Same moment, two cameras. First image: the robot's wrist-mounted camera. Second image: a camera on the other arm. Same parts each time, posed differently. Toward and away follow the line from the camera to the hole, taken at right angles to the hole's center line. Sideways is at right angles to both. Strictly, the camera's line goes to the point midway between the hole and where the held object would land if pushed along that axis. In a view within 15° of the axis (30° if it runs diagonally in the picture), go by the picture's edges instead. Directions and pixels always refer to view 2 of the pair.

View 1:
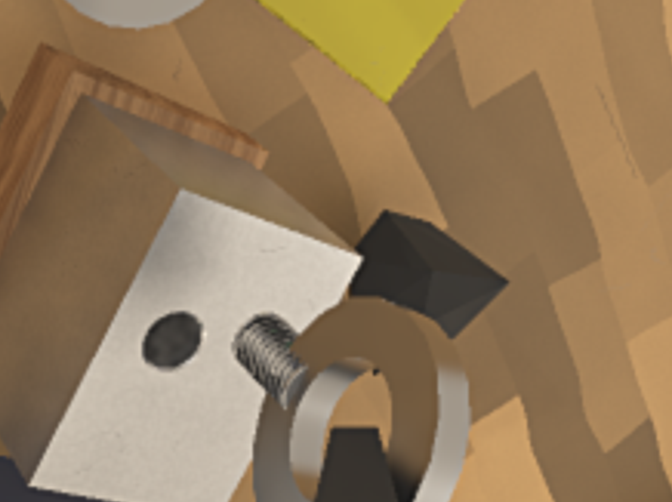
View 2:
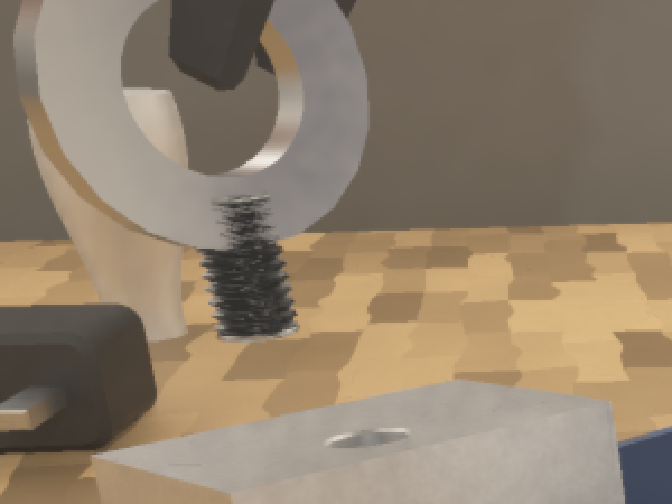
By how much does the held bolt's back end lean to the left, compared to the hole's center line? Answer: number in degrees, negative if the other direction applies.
0
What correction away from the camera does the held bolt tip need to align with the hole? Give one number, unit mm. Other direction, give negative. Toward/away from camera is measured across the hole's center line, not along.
0.9
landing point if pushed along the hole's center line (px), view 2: (283, 450)

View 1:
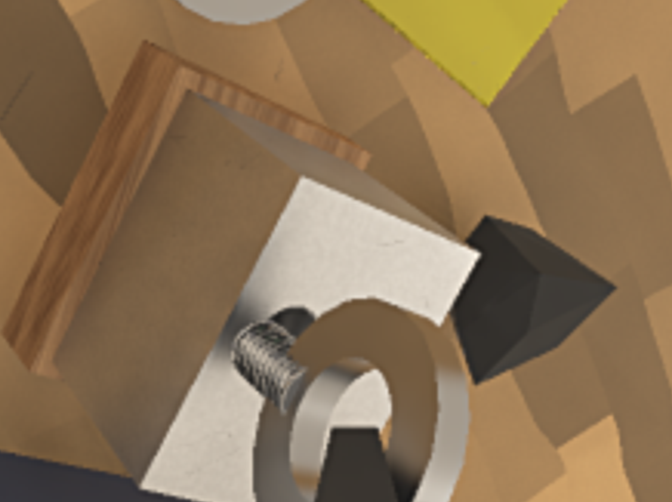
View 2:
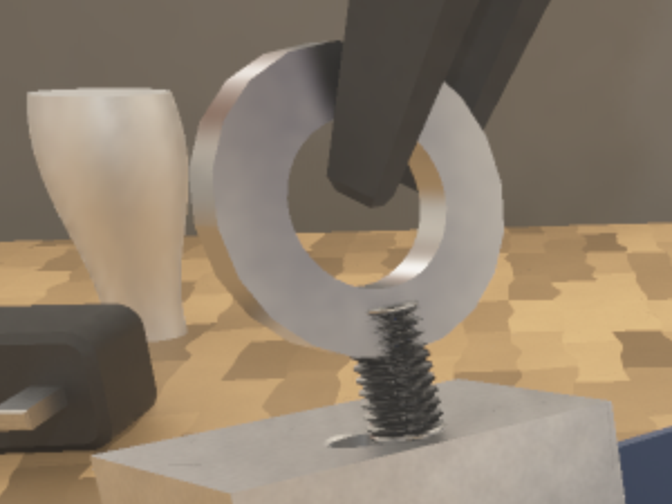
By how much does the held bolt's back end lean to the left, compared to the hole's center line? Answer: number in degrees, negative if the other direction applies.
2
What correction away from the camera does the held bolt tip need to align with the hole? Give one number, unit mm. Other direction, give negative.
2.2
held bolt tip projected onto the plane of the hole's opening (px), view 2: (408, 436)

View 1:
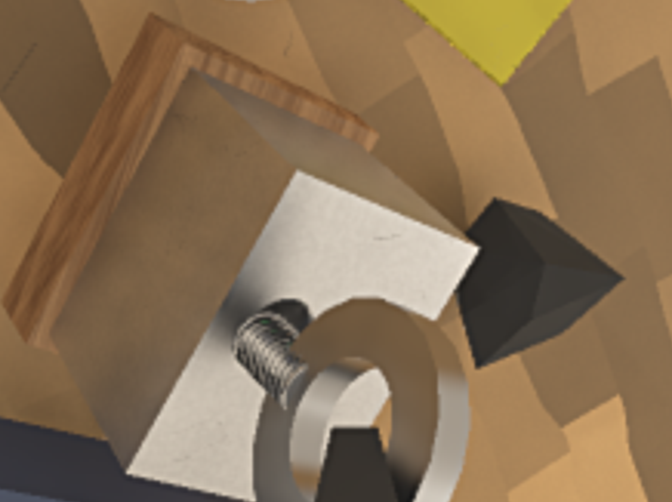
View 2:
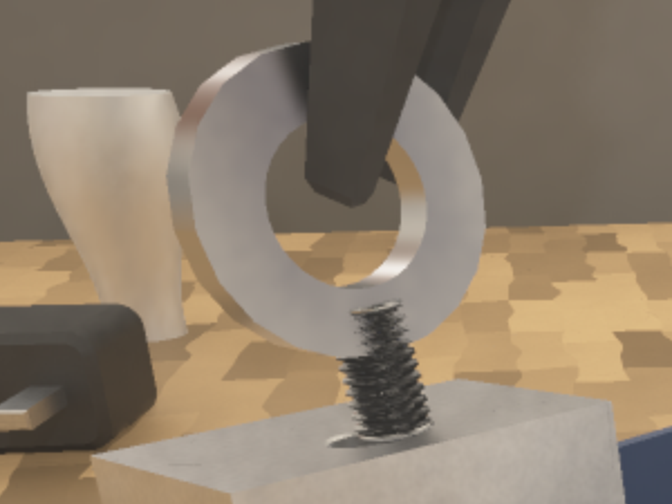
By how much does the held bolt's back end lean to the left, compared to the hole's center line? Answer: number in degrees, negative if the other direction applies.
4
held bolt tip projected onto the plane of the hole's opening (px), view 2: (396, 436)

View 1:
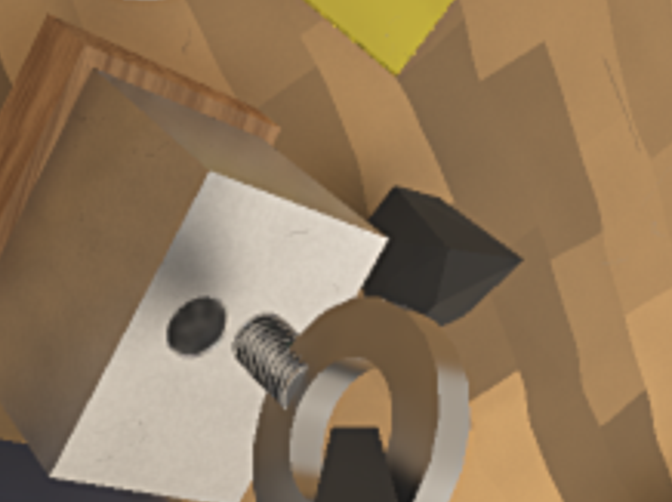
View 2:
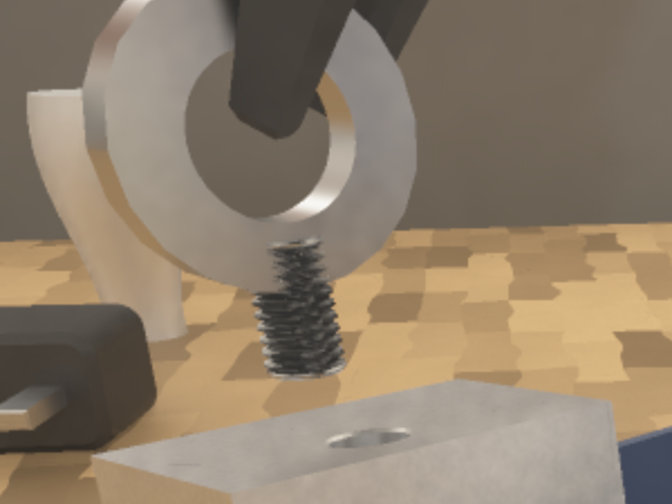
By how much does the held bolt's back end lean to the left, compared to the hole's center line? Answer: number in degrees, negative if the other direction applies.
-1
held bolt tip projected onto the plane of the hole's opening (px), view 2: (321, 441)

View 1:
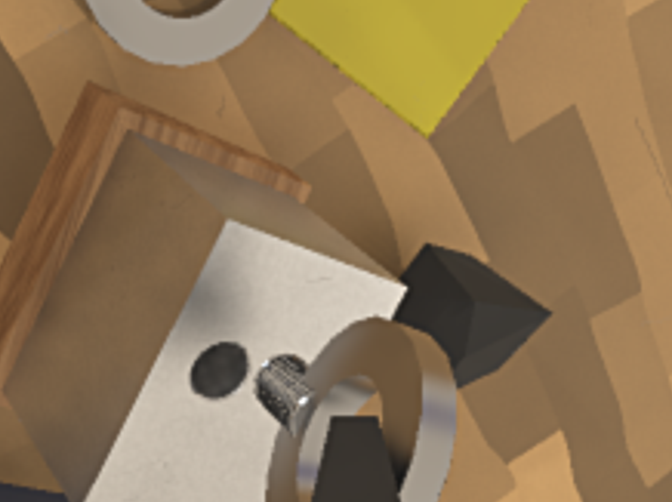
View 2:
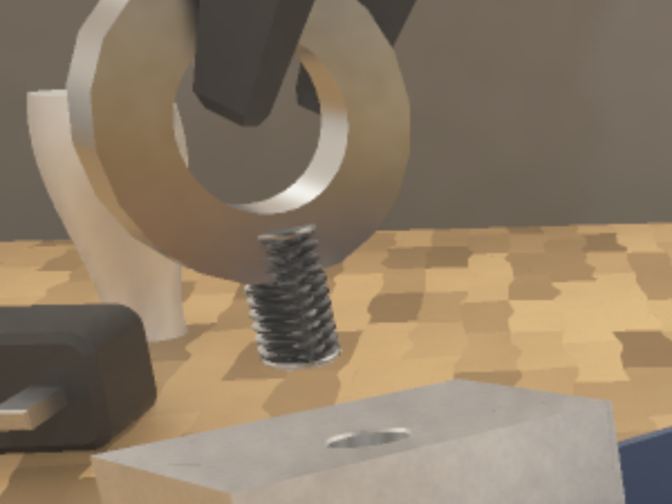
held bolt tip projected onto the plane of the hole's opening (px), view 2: (318, 443)

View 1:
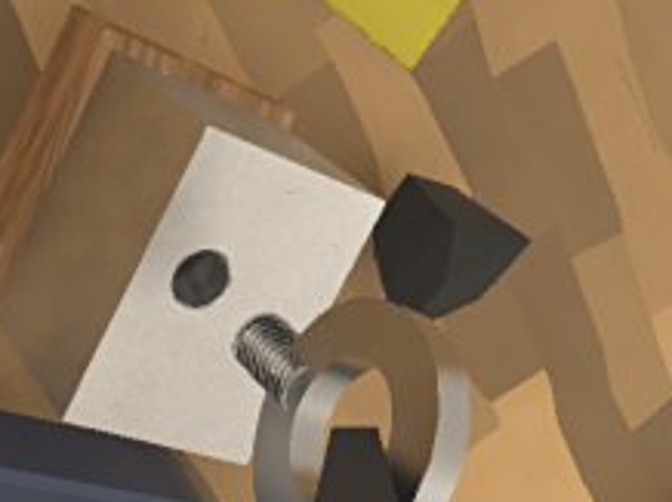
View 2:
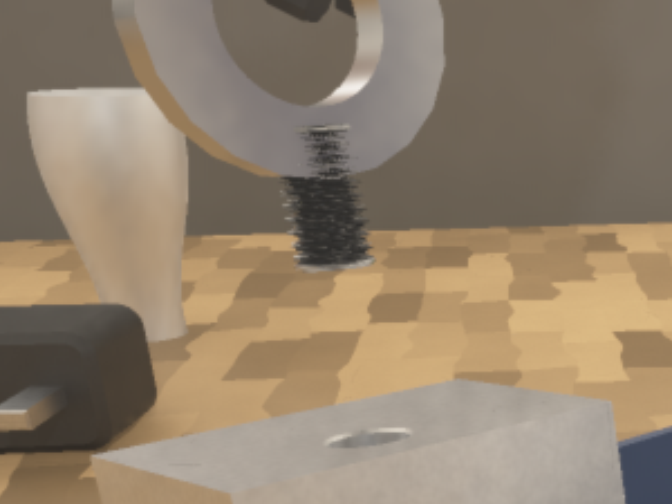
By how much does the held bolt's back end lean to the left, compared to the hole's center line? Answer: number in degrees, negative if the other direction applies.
0
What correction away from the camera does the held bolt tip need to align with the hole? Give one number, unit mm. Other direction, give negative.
0.0
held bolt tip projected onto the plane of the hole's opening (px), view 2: (368, 437)
